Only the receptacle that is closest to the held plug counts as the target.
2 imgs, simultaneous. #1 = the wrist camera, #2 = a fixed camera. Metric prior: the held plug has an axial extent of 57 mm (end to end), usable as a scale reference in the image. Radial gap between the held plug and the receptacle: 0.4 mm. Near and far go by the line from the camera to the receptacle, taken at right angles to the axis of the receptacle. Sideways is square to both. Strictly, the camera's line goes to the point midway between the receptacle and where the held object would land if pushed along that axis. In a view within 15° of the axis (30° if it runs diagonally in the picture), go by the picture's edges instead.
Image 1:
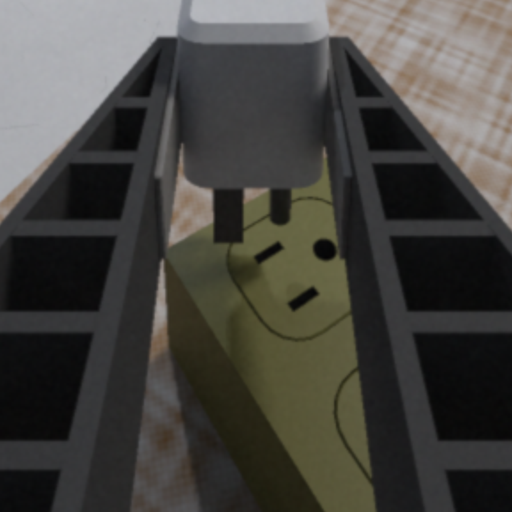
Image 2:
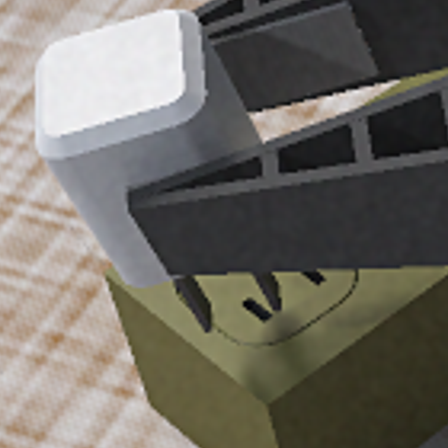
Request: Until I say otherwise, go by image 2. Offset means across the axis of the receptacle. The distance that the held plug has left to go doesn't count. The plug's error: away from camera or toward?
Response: Toward the camera.

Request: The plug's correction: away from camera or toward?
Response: Away from the camera.

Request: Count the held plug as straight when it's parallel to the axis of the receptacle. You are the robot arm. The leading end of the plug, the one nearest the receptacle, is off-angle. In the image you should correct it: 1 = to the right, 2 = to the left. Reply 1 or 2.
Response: 2

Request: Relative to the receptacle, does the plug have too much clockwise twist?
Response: Yes.

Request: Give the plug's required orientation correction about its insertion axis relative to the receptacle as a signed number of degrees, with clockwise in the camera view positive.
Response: -34°

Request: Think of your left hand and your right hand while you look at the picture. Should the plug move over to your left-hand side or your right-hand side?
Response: It should move over to the right-hand side.

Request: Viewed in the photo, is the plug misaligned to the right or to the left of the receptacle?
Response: Left
